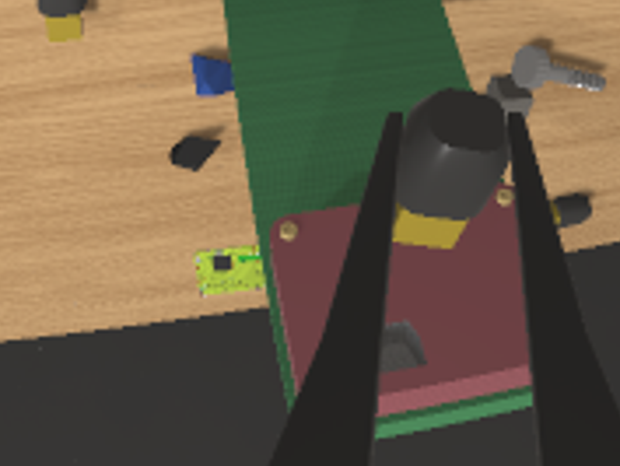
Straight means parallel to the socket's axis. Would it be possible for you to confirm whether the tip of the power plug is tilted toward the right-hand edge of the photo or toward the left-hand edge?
It is tilted toward the left-hand edge.
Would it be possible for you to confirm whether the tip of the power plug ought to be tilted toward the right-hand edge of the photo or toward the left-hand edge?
It ought to be tilted toward the right-hand edge.
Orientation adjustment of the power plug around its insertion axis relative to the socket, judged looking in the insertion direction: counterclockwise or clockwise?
counterclockwise
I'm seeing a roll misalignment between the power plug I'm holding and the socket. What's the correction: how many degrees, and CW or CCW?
15.1° CCW
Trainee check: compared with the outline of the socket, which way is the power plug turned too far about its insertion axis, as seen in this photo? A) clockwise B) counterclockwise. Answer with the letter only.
A
